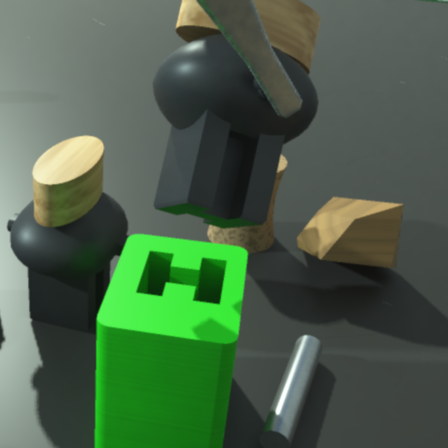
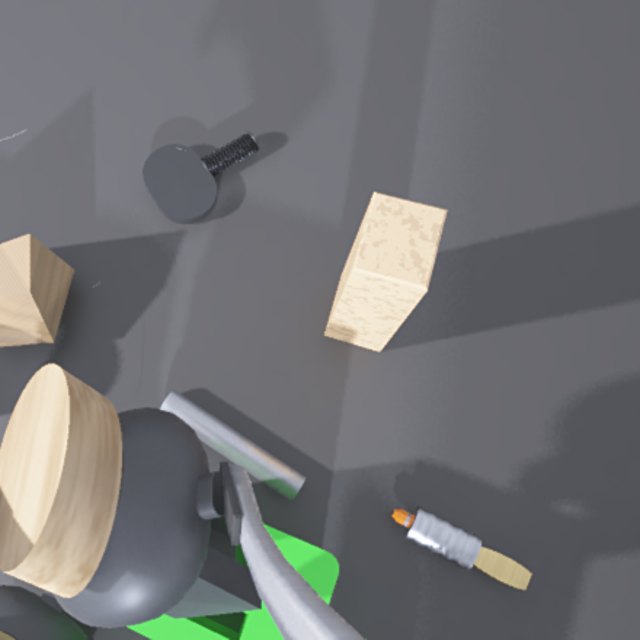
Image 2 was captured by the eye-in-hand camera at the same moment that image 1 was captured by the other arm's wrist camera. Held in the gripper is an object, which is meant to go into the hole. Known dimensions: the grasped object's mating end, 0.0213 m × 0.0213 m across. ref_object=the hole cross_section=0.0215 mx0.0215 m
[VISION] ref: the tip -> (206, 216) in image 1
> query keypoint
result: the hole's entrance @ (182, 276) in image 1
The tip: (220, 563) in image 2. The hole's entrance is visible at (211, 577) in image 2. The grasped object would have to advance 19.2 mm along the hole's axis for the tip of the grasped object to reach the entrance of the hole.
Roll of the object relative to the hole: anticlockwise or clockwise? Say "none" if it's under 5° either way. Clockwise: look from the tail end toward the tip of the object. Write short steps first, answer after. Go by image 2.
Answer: Across its tip, its midline runs from (219, 613) to (221, 517)
Matched to the hole, that would run from (201, 609) to (238, 518)
So it's rolled about 26° anticlockwise
So: anticlockwise

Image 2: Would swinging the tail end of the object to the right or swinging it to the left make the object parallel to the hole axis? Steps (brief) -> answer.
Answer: Tip at (220, 563)
50 mm back along its center line: (59, 475)
If it were straight, that would be at (211, 576)
The difference has a component of 159.8 px to the left
At about 5.99 px/mm, that's 159.8 / 5.99 = 26.7 mm
Its tail end leans asin(26.7 / 50) = 32° that way, so its tip points to the right
So: right

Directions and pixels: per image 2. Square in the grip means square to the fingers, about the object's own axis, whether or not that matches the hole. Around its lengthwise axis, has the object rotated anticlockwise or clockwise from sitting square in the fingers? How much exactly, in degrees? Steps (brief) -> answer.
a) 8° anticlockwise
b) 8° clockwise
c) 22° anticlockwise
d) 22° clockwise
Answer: Across its tip, its midline runs from (219, 613) to (221, 517)
Square in the fingers, that would run from (225, 612) to (215, 518)
So it's rolled about 8° clockwise
So: b

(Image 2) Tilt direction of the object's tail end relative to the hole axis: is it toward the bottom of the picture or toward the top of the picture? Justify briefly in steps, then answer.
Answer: Tip at (220, 563)
50 mm back along its center line: (59, 475)
If it were straight, that would be at (211, 576)
The difference has a component of 101.5 px toward the top of the picture
At about 6.37 px/mm, that's 101.5 / 6.37 = 15.9 mm
Its tail end leans asin(15.9 / 50) = 19° that way, so its tip points toward the bottom of the picture
So: up

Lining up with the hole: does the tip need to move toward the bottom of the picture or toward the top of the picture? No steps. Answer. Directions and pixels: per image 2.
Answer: down

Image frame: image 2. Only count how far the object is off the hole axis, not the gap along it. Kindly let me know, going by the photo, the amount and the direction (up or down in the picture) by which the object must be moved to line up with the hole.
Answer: Down, 3.9 mm
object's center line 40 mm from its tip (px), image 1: (240, 64)
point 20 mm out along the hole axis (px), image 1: (188, 209)
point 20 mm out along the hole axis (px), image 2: (207, 583)
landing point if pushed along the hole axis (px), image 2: (222, 559)
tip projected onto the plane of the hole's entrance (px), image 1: (200, 280)
